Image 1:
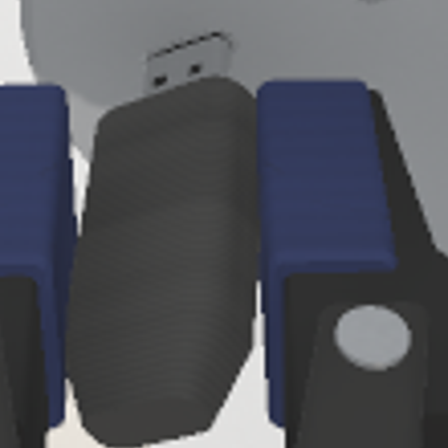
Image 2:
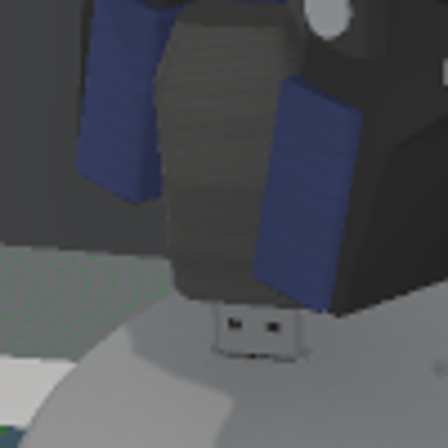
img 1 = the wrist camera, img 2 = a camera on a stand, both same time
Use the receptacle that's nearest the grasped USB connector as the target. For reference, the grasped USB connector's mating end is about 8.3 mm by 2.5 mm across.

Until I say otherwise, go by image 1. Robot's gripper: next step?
It's lined up and straight, so push it straight in.
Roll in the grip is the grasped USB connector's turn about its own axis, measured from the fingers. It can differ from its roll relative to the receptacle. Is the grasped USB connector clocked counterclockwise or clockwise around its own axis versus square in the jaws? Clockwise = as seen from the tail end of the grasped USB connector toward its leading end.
Counterclockwise
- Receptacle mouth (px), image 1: (189, 53)
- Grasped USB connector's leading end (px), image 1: (188, 54)
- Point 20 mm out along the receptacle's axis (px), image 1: (166, 249)
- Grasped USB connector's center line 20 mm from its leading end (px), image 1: (166, 250)
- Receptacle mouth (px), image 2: (260, 350)
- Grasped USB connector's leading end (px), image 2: (259, 349)
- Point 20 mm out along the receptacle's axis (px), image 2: (245, 161)
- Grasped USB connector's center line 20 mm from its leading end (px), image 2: (245, 159)
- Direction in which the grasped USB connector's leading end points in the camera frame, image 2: [0.12, 0.86, 0.50]
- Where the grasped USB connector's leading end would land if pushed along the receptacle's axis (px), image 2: (260, 350)
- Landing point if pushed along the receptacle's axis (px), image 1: (188, 53)
